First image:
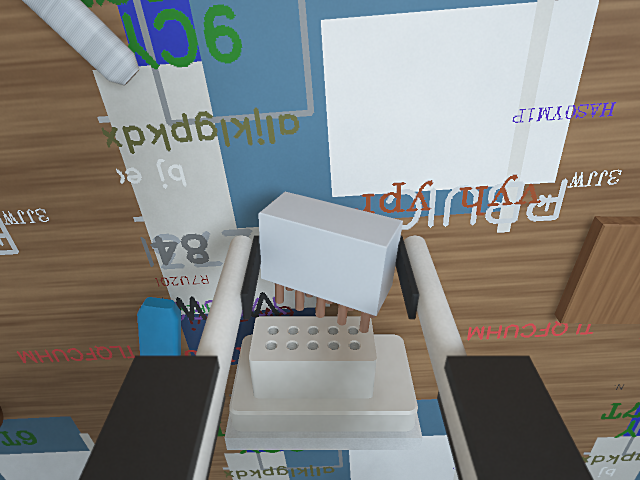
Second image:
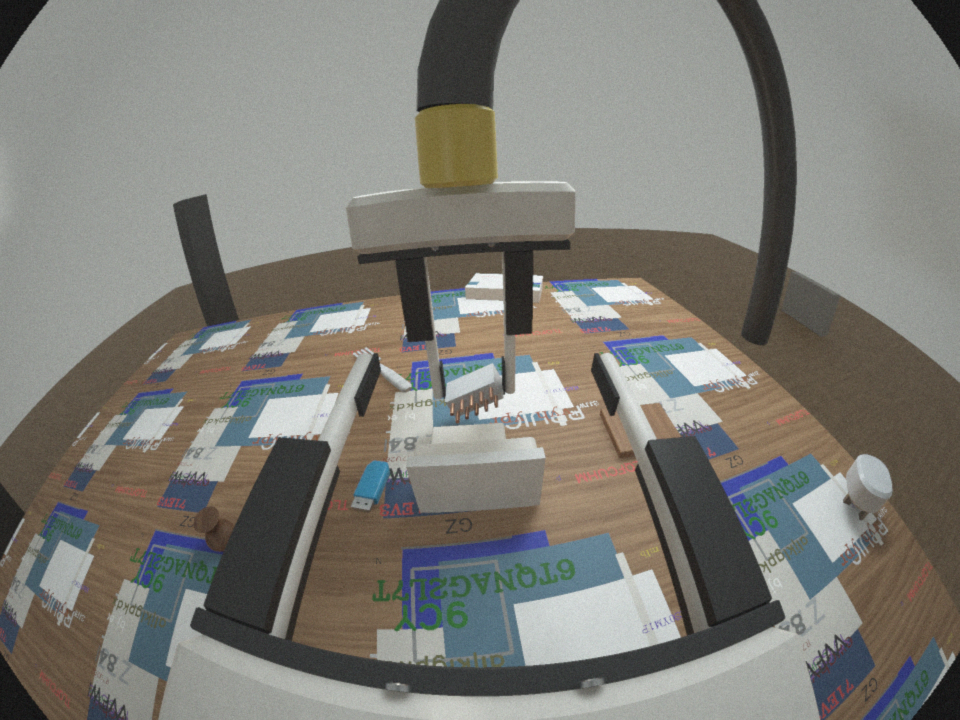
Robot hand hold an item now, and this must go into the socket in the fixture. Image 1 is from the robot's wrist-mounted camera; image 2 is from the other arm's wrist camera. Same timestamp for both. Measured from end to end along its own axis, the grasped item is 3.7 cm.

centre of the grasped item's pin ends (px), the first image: (324, 307)
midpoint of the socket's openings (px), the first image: (313, 337)
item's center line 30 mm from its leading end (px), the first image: (329, 236)
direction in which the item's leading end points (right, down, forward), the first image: [-0.04, 0.83, 0.55]
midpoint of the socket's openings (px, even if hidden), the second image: (469, 437)
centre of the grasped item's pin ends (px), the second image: (474, 410)
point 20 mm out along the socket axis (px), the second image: (468, 418)
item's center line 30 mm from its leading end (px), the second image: (474, 386)
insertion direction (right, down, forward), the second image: [0.05, 0.52, -0.85]
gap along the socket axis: 21.2 mm
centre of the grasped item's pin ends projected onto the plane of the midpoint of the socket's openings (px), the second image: (475, 430)
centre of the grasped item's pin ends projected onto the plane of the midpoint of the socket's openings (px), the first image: (324, 350)
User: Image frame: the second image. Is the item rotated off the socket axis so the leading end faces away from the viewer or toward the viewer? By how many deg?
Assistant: 0°
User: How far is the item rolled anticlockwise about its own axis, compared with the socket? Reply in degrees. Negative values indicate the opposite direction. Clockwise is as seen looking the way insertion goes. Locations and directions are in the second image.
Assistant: -24
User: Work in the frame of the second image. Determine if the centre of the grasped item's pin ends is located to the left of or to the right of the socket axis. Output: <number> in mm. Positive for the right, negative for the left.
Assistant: 4.2
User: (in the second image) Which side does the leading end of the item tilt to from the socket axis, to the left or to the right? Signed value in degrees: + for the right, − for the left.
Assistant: -2
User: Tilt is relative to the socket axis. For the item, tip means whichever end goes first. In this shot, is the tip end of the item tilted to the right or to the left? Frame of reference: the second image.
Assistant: It's tilted to the left.
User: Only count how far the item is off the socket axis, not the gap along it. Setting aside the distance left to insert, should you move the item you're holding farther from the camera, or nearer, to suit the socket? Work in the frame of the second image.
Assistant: Farther
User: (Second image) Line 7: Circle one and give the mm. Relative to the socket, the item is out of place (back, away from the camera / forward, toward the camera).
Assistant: Forward, toward the camera, 6.7 mm
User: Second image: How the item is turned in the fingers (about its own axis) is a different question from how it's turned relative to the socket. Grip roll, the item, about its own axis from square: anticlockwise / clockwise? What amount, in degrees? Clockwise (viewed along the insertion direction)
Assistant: clockwise, 24°
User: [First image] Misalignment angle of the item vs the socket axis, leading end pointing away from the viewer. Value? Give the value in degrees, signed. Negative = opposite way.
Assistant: 0
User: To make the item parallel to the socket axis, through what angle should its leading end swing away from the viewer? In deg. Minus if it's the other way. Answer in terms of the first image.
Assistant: 0
